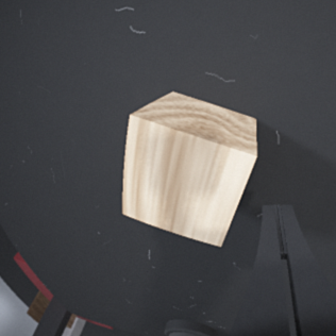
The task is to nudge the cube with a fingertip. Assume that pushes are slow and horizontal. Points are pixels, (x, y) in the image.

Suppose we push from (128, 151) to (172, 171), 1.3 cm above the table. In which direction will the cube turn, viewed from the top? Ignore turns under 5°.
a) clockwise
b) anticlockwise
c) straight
b
